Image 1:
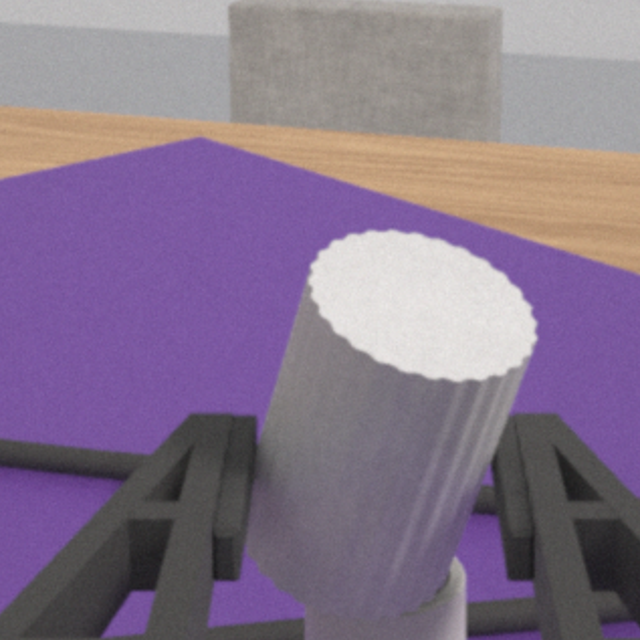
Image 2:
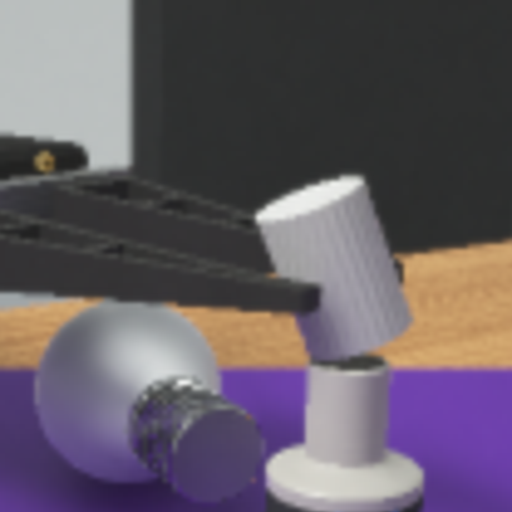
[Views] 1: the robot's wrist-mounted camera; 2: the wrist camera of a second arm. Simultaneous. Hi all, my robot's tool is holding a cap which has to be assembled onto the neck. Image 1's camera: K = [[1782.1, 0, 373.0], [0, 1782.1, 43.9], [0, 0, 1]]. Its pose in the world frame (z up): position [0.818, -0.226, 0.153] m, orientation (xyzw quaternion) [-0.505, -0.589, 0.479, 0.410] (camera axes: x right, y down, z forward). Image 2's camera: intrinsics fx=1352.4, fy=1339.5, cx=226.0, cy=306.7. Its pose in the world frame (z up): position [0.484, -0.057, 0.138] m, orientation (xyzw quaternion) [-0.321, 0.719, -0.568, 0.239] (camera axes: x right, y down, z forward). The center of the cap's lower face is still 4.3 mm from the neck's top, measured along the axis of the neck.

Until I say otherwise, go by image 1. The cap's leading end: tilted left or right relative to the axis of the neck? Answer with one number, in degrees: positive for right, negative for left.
-14
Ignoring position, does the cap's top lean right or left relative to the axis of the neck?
Right
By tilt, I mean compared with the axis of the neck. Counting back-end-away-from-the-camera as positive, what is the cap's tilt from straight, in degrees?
-17 degrees
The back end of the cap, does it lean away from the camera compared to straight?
No
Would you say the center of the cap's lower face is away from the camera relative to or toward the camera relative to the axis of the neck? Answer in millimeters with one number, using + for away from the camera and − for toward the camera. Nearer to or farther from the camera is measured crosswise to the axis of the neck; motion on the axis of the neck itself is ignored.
-0.3
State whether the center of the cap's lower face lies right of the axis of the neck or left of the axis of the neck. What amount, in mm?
Left, 4.0 mm
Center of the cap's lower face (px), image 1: [344, 535]
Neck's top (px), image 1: [384, 572]
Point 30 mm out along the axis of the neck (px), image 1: [385, 290]
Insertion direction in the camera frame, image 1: [0.00, 0.98, 0.20]
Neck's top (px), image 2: [349, 361]
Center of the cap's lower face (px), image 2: [360, 336]
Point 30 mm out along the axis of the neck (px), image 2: [356, 212]
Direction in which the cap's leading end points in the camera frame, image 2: [0.35, 0.90, 0.25]
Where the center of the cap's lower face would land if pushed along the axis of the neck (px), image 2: [359, 356]
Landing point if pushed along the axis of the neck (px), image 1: [344, 574]
